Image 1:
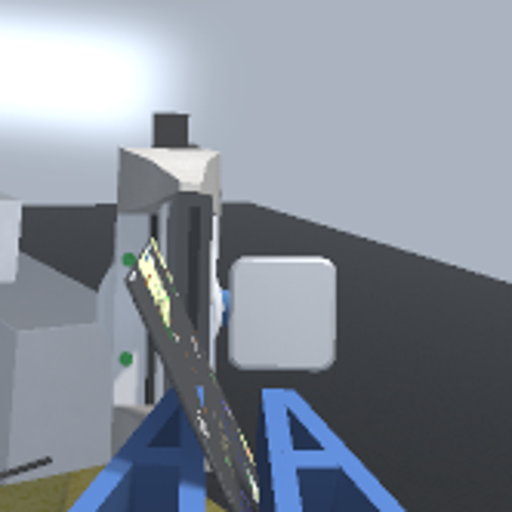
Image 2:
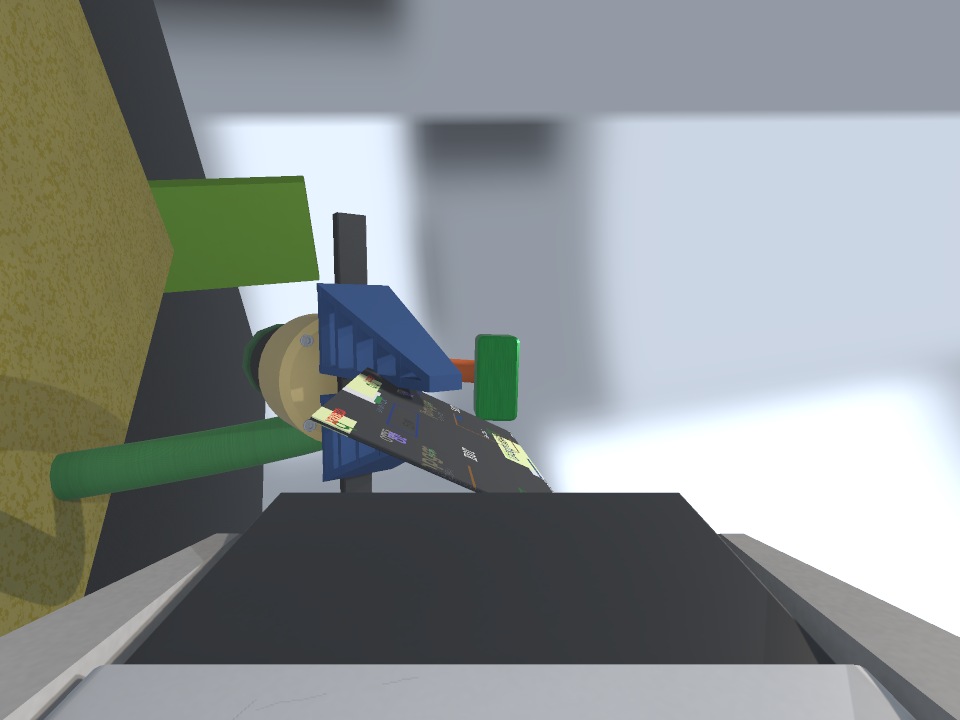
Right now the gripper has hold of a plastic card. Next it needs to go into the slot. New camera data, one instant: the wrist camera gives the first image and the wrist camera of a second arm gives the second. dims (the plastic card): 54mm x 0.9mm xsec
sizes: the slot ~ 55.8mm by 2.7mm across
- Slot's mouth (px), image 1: (192, 324)
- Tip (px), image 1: (201, 349)
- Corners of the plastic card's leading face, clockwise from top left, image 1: (151, 245), (155, 243), (249, 449), (245, 451)
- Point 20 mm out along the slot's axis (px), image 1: (201, 329)
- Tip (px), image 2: (452, 479)
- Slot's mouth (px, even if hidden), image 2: (479, 518)
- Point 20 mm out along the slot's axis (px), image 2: (479, 469)
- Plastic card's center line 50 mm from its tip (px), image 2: (443, 422)
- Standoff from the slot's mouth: 12.8 mm
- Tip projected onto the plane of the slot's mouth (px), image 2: (448, 512)
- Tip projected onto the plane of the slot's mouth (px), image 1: (195, 345)
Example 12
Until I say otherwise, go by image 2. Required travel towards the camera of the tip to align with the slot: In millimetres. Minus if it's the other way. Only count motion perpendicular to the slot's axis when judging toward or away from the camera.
-0.6
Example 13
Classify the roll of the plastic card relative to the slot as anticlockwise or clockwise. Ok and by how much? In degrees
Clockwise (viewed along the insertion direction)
Anticlockwise, 26 degrees
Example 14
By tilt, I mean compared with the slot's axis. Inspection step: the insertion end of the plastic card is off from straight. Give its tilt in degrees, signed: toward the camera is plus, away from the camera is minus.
5°
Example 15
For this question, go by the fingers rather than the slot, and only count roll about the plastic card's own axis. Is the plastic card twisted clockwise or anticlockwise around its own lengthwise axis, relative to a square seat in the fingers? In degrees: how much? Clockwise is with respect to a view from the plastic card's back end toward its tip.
Anticlockwise, 26 degrees
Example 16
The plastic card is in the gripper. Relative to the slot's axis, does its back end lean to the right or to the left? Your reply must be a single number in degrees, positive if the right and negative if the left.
-6
